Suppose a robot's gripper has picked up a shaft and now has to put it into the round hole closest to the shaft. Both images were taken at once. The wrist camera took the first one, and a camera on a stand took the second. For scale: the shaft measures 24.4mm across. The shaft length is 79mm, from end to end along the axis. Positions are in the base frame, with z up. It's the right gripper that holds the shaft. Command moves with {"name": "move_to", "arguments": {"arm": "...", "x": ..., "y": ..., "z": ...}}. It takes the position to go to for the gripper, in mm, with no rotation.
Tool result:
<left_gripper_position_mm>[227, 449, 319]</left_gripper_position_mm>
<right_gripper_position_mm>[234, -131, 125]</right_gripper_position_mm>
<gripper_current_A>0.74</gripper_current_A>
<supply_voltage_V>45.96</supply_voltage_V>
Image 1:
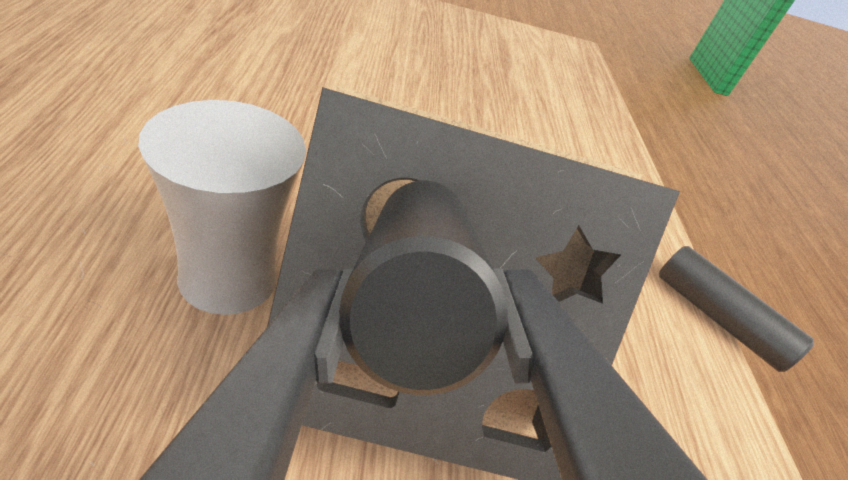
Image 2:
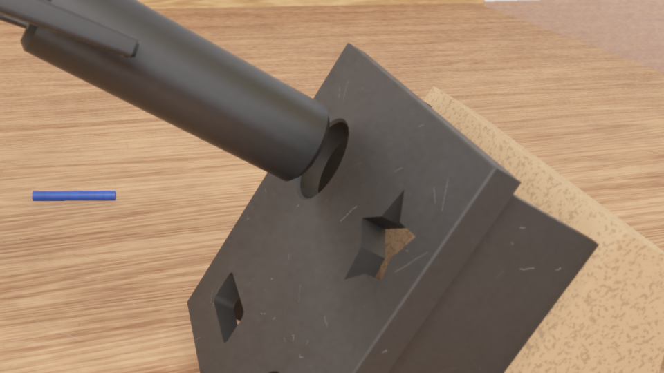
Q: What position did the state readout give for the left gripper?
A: [227, 449, 319]
